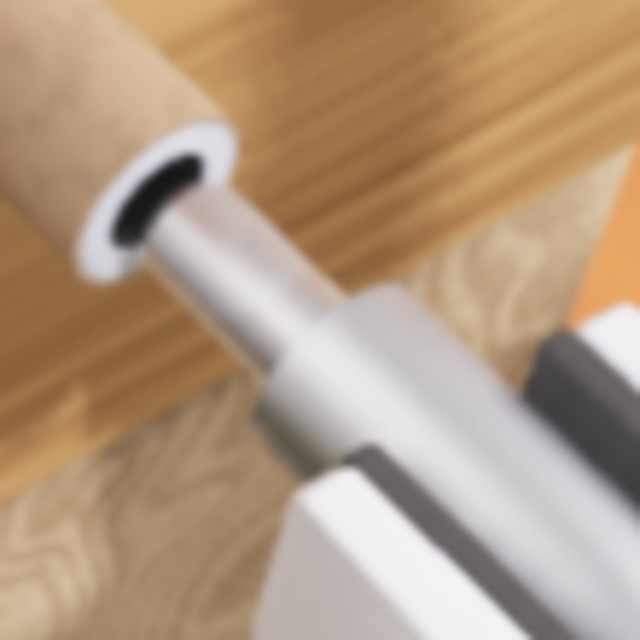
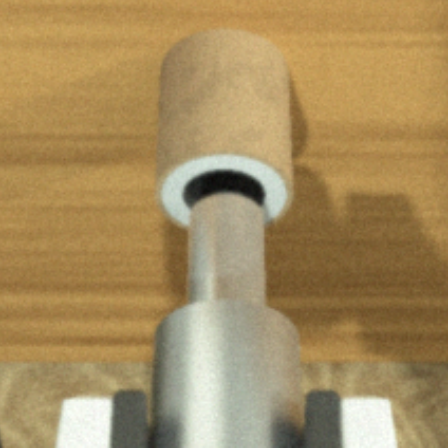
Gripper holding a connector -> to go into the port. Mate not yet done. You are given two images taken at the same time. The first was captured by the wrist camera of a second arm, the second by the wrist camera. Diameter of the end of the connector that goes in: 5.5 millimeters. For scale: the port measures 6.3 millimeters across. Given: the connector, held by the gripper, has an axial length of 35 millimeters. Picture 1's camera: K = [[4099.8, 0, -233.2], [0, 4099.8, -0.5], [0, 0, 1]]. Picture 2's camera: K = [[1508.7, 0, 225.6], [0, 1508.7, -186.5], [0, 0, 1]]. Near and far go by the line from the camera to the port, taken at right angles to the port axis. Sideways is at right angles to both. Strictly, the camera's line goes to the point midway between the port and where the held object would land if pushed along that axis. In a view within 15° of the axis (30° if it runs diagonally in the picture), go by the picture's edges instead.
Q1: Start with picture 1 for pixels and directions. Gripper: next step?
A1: It's lined up and straight, so guide it straight in.
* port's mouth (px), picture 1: [157, 200]
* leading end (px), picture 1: [176, 215]
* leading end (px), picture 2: [226, 208]
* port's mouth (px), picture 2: [224, 194]
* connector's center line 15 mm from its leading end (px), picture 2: [226, 395]
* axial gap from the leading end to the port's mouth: 0.12 cm
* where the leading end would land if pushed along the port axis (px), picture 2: [226, 194]
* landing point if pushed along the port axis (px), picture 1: [159, 199]
